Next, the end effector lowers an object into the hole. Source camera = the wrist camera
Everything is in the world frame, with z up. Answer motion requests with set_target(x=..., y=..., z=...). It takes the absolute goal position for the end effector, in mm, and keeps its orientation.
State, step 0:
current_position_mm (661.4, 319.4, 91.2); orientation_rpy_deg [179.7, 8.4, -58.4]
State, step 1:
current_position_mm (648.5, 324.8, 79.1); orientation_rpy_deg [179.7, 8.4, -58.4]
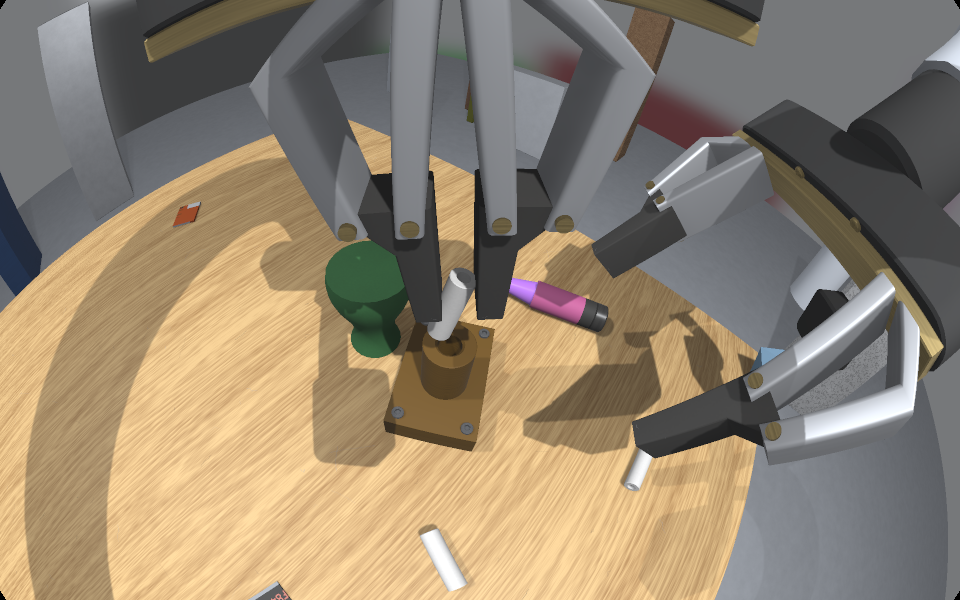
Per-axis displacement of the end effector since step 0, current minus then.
(-12.9, 5.4, -12.1)

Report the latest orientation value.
[179.7, 8.4, -58.4]

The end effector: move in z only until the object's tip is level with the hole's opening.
set_target(x=648.5, y=324.8, z=62.0)

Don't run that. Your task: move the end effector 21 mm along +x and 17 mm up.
set_target(x=669.5, y=324.8, z=96.1)
